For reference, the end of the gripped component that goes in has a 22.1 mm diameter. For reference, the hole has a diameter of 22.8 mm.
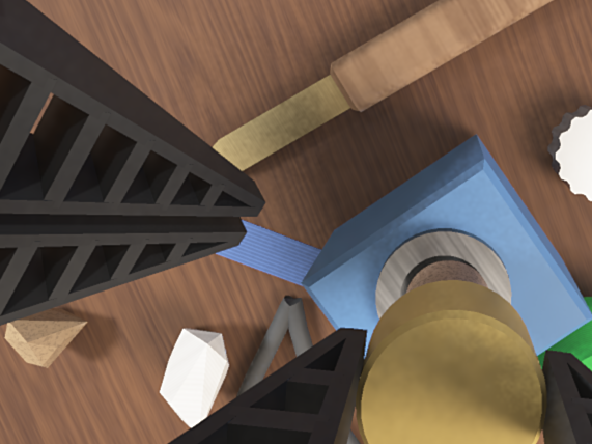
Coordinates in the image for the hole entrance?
(443, 297)
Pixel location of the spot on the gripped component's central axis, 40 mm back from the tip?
(452, 397)
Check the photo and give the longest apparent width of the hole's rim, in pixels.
87 px
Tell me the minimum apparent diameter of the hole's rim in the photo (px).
83 px
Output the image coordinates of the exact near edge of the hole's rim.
(444, 255)
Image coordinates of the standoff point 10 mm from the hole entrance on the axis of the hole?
(443, 315)
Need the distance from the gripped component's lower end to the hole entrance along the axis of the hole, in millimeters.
16 mm
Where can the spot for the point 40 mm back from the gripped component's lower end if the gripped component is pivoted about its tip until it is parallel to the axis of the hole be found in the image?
(447, 408)
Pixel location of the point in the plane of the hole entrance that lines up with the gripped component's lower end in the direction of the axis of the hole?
(448, 276)
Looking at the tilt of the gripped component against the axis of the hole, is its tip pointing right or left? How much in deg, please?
Left, 0.9°
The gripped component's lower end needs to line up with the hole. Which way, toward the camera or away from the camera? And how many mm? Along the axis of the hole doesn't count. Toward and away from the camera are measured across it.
Away, 6 mm
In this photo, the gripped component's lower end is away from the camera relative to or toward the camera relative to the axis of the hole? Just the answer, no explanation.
Toward
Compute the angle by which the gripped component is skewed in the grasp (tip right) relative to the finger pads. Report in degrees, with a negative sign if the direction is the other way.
-0.7
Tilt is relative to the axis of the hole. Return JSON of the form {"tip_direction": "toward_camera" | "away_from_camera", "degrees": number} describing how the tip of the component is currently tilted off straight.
{"tip_direction": "away_from_camera", "degrees": 2.6}
